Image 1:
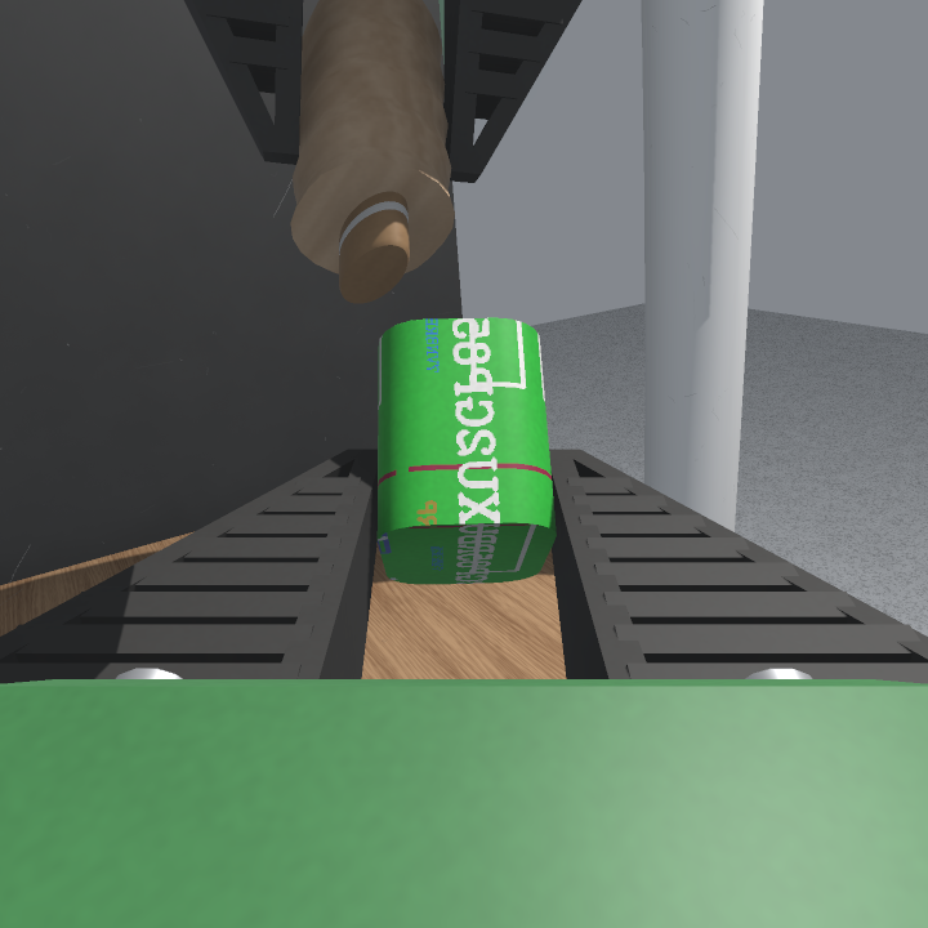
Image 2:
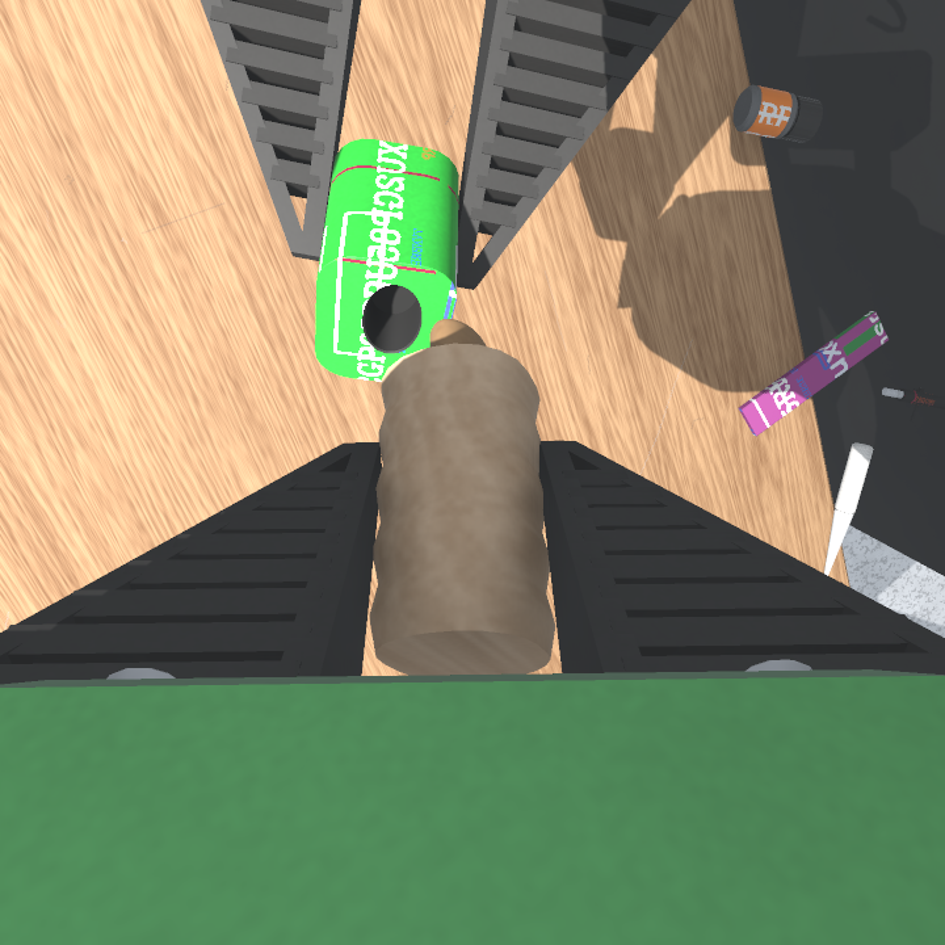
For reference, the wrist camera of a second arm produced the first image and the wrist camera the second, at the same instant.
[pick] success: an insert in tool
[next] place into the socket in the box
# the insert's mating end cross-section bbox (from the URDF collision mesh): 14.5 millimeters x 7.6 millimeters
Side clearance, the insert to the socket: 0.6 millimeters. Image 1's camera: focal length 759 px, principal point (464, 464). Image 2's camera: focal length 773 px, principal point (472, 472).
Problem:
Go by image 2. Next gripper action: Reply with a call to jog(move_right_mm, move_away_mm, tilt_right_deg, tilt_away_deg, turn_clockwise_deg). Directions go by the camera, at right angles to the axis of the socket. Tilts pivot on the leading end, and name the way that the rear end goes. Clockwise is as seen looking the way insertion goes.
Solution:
jog(-10.7, 6.7, -1, -2, 32)
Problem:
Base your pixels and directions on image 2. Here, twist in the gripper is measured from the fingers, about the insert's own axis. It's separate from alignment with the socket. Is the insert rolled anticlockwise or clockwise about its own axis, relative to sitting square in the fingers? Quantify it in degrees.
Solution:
anticlockwise, 22°
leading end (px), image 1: (373, 275)
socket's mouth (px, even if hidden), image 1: (449, 368)
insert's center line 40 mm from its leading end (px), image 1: (369, 69)
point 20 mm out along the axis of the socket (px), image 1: (445, 251)
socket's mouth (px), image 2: (392, 321)
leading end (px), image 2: (461, 347)
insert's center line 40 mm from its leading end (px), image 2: (463, 608)
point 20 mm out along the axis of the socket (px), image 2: (384, 424)
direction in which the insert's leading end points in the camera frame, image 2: [-0.02, -0.88, 0.48]
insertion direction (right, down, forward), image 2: [0.00, -0.86, 0.51]
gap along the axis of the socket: 0.0102 m
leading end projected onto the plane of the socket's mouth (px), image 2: (461, 296)
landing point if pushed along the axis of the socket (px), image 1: (373, 340)
